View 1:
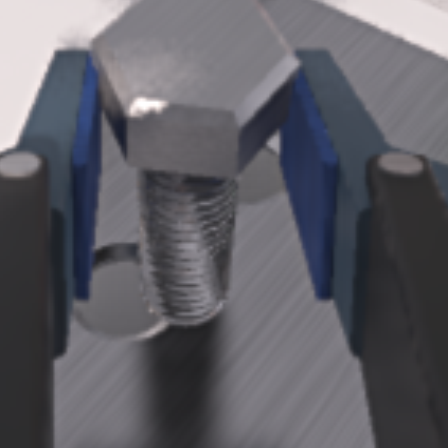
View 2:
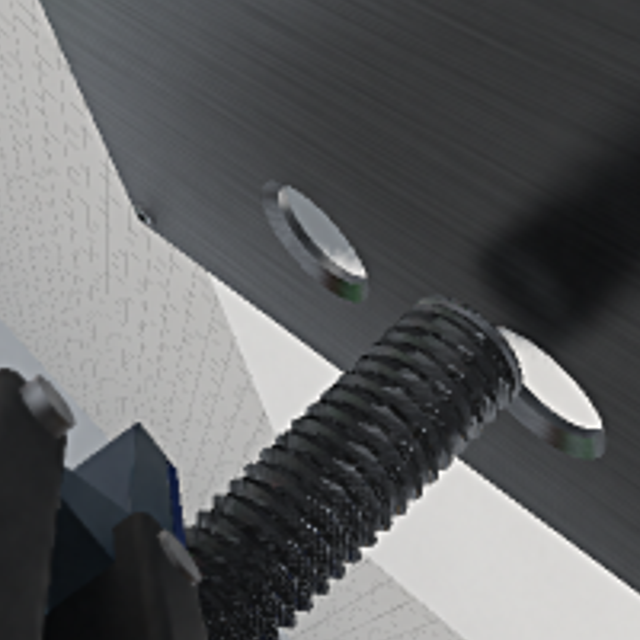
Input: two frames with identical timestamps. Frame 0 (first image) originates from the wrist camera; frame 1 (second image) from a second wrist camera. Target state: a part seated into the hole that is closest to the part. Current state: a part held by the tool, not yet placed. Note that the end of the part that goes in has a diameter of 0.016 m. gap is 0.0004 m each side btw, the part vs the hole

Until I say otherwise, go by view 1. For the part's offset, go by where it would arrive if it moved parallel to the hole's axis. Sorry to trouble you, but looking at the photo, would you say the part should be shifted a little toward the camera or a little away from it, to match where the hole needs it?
away

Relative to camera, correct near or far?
Far

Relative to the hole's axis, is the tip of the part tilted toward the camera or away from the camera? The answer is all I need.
Away

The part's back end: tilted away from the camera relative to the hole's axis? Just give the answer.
No

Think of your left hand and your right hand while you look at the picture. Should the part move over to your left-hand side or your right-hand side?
It should move over to the left-hand side.

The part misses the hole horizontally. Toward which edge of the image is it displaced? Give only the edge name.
right
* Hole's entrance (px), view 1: (124, 289)
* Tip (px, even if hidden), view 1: (183, 285)
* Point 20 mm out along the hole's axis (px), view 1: (122, 215)
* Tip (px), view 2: (469, 345)
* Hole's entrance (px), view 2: (535, 392)
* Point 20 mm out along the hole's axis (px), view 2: (415, 503)
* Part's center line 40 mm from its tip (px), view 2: (229, 585)
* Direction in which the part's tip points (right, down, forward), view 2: [0.71, -0.64, 0.29]
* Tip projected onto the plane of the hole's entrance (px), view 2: (494, 323)
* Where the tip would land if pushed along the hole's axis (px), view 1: (183, 299)

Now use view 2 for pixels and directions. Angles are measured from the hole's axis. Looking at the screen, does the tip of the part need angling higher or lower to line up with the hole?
Lower

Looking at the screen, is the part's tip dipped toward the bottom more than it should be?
No
